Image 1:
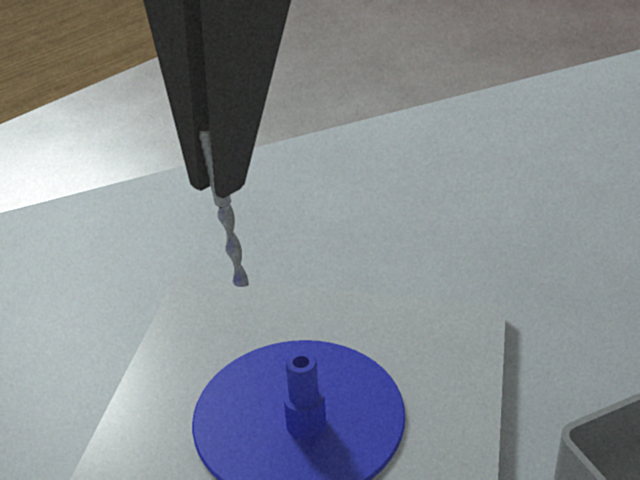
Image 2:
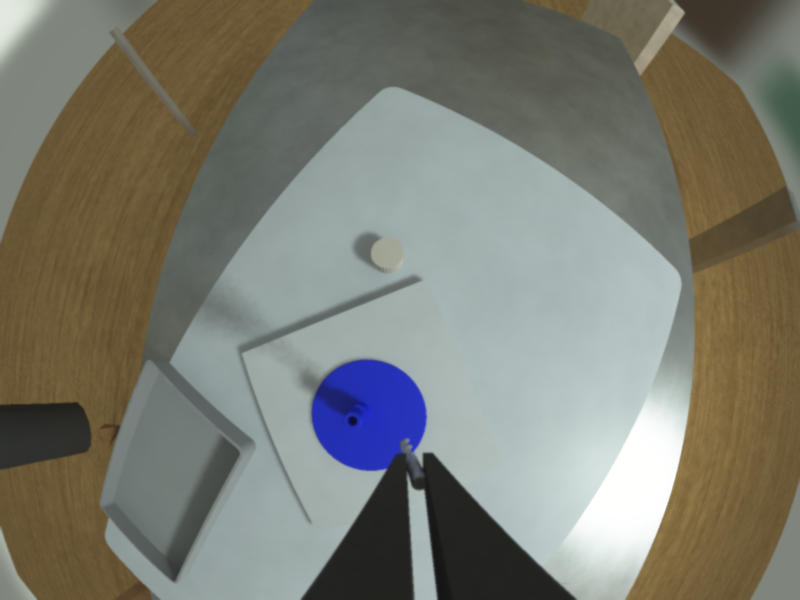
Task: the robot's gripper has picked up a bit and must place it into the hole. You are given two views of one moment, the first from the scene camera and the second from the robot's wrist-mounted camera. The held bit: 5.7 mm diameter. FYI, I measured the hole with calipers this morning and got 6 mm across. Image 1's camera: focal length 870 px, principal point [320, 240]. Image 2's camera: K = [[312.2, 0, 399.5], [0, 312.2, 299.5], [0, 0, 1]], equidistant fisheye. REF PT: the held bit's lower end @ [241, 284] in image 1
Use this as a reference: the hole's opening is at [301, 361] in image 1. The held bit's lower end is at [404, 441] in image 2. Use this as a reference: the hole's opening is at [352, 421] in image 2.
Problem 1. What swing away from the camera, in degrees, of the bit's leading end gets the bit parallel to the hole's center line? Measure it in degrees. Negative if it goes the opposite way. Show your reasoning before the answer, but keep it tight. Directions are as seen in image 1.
If it were straight, the bit would be seen about 51° from end-on
It's seen about 52° from end-on
Its back end leans 52 - 51 = 1° farther from the camera, so its leading end points closer to the camera
So: +1
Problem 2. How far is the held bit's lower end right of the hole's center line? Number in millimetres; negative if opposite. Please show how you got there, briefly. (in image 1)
Leading end at [241, 284], hole at [301, 361]
Gap along the axis ≈ 16.9 mm
Pushed straight in, it lands at [246, 320]
Its miss has a component of 49.9 px left
Scale that way ≈ 2.81 px/mm
Offset = 49.9 / 2.81 = 17.8 mm
So: -17.8
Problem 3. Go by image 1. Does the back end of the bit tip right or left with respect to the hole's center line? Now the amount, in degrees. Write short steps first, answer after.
Leading end at [241, 284]
50 mm back along its center line: [214, 165]
If it were straight, that would be at [225, 165]
The difference has a component of 10.7 px left
At about 3.12 px/mm, that's 10.7 / 3.12 = 3.4 mm
Its back end leans asin(3.4 / 50) = 4° that way, so its leading end points right
So: left, 4 degrees
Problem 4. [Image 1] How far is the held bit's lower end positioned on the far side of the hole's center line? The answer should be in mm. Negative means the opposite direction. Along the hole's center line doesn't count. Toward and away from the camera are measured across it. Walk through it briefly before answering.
Image 1: leading end at [241, 284], hole at [301, 361]
Image 2: leading end at [404, 441], hole at [352, 421]
Let g be the gap along the axis, d the offset away from image 1's camera, and s the offset to the right in image 1
s ≈ -17.8 mm
In image 1 it looks 29.0 mm out along the axis: 0.71 g + 0.7 d + 0.03 s = 29.0
In image 2 it looks 28.1 mm across the axis (right is positive): 0.98 d - 0.21 s = 28.1
Solving: g = 17.1 mm, d = 24.9 mm
So: +24.9
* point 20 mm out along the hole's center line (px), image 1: [297, 319]
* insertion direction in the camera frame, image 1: [0.05, 0.80, 0.60]
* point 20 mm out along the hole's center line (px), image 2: [346, 428]
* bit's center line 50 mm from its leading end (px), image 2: [415, 471]
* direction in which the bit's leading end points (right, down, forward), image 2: [-0.07, 0.22, 0.97]
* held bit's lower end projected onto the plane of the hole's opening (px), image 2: [403, 434]
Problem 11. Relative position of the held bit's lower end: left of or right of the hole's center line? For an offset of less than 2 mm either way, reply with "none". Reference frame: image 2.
right
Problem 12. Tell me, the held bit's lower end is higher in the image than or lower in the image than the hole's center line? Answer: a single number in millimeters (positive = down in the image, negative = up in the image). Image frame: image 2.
+7.5
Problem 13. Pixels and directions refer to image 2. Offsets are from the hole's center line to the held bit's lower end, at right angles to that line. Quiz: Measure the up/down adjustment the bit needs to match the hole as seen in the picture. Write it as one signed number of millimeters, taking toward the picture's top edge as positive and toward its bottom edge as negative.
+7.5 mm
